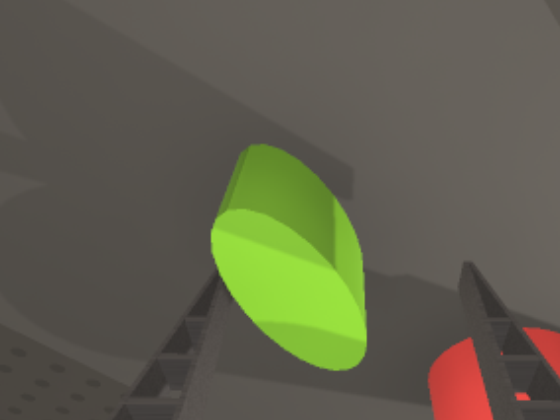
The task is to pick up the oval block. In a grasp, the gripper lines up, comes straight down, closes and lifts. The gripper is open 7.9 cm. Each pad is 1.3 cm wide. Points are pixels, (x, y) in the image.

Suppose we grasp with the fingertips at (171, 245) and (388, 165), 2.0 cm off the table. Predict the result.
It's held firmly, and lifts cleanly.
